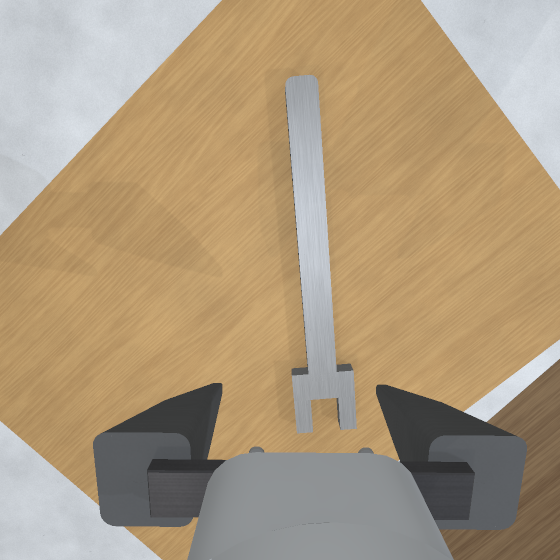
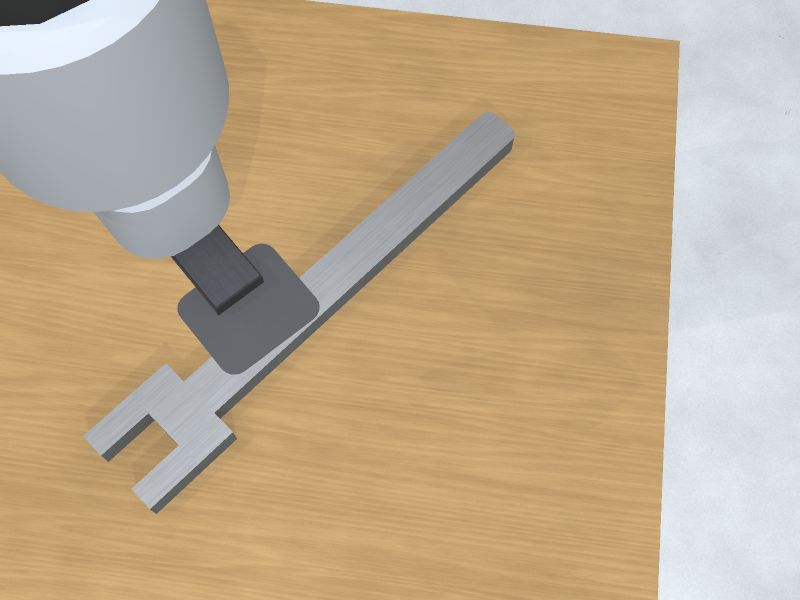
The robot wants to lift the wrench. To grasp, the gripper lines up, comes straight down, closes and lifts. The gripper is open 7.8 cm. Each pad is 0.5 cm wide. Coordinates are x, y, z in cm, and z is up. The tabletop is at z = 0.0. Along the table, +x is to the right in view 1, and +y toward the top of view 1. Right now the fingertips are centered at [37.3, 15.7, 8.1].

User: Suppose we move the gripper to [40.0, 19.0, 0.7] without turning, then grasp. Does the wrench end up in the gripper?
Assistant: Yes

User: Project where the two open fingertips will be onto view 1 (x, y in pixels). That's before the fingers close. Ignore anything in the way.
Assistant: [277, 291] and [389, 292]

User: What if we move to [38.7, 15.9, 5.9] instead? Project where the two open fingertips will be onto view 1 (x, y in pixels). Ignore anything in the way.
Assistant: [253, 366] and [390, 367]
